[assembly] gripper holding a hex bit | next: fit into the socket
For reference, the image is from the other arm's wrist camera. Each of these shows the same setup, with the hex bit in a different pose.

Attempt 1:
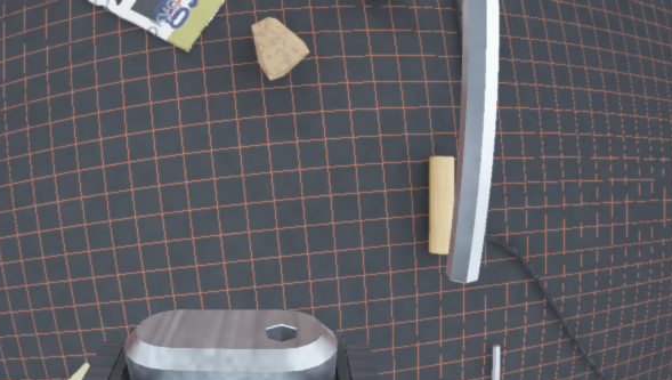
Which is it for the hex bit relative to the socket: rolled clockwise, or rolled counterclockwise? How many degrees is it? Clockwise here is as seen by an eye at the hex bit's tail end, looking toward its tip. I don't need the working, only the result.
Clockwise, 3 deg
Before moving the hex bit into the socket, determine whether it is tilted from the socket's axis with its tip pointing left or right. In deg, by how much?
0 deg
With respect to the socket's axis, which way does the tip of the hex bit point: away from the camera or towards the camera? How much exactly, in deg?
0 deg
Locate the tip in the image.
(461, 278)
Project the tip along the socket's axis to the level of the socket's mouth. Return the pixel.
(450, 344)
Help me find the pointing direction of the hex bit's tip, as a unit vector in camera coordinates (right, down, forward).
[0.00, 0.93, 0.37]

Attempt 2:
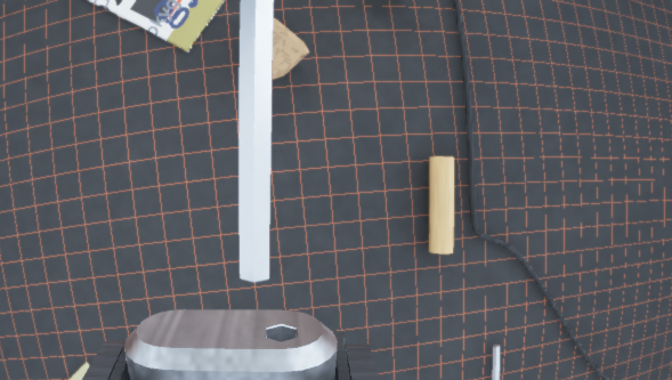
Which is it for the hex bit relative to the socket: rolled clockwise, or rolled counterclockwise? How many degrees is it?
0 deg
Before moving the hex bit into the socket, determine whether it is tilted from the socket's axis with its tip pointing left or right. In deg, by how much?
Left, 1 deg
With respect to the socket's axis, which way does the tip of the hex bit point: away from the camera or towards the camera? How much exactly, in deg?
0 deg
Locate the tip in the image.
(255, 277)
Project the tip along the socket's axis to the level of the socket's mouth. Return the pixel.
(256, 332)
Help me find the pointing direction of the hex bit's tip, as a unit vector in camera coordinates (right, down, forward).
[-0.02, 0.93, 0.37]

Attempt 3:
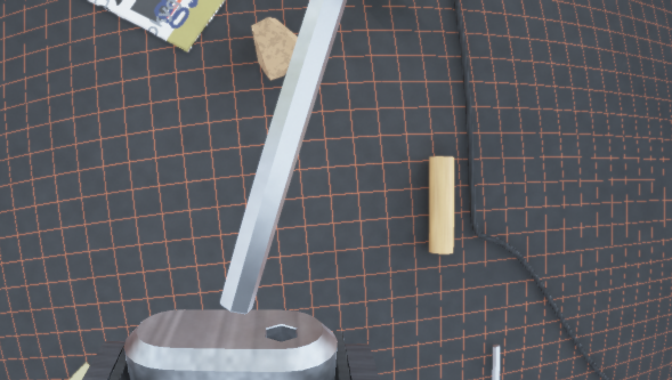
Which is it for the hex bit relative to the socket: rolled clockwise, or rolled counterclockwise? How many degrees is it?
Clockwise, 15 deg
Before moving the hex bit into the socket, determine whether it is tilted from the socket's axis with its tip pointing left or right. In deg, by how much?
Left, 17 deg
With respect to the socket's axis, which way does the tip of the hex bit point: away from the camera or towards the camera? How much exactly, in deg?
Towards, 4 deg
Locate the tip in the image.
(235, 307)
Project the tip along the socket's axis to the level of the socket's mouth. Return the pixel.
(237, 343)
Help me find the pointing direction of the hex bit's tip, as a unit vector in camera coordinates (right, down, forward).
[-0.29, 0.92, 0.28]

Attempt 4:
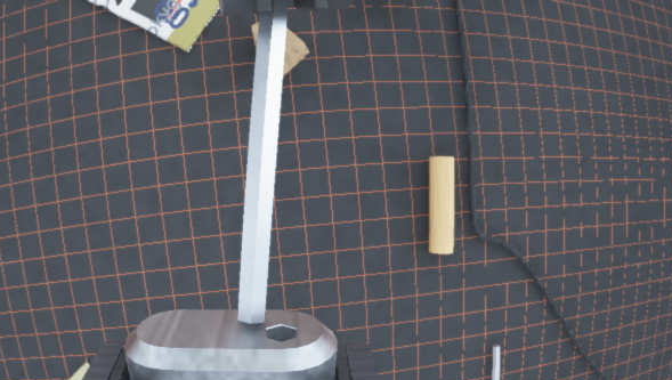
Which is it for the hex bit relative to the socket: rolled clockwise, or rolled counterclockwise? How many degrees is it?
Counterclockwise, 2 deg
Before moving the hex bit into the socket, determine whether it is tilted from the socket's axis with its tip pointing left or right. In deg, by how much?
Left, 5 deg
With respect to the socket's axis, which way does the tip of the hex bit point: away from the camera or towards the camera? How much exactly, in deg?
Towards, 9 deg
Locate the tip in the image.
(251, 319)
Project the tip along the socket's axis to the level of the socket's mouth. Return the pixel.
(251, 322)
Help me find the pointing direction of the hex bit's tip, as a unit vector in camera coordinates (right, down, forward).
[-0.08, 0.97, 0.22]

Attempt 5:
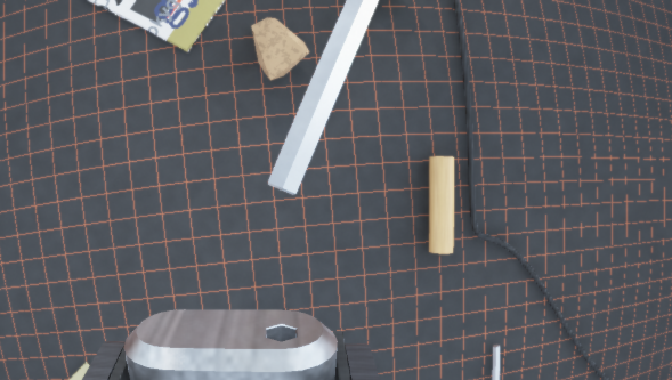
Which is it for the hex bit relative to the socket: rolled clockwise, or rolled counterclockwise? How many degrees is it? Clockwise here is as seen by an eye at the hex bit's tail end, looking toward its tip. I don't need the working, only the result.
Counterclockwise, 2 deg
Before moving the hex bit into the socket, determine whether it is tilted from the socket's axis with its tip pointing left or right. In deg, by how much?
Left, 23 deg
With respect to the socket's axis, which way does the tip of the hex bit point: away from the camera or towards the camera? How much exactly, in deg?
Towards, 11 deg
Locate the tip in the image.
(280, 189)
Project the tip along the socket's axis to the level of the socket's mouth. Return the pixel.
(280, 328)
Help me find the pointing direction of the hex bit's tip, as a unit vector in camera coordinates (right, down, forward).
[-0.38, 0.91, 0.16]

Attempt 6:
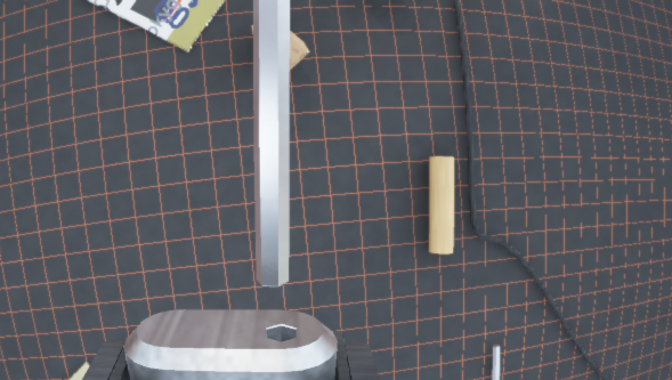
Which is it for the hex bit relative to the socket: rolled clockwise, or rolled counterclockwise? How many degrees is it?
Counterclockwise, 22 deg
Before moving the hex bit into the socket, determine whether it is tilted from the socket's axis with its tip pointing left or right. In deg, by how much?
0 deg
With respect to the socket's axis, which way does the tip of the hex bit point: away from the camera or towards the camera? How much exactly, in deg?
0 deg
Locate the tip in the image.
(272, 282)
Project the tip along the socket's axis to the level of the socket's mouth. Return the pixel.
(273, 332)
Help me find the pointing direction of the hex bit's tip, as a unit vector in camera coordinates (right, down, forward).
[0.00, 0.93, 0.37]
